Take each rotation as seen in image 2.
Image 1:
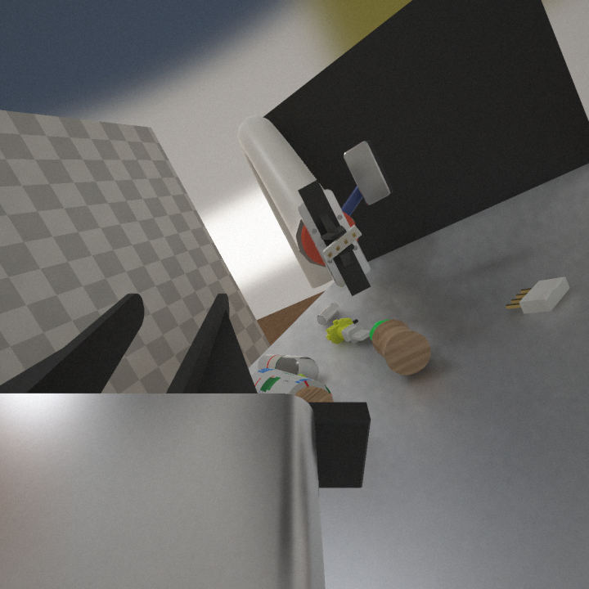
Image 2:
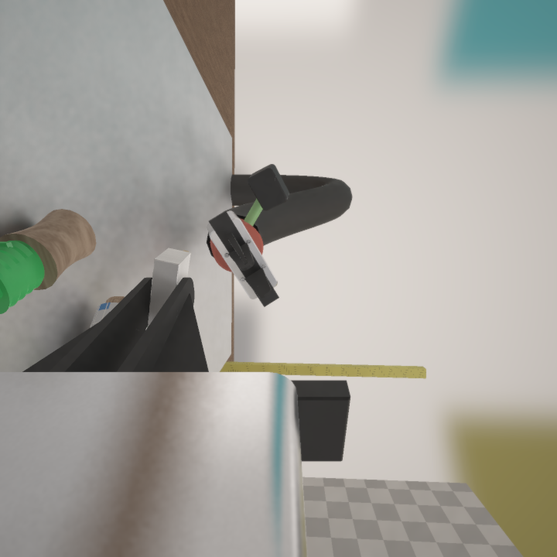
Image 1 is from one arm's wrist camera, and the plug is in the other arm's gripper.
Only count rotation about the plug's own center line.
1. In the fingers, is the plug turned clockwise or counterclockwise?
Clockwise
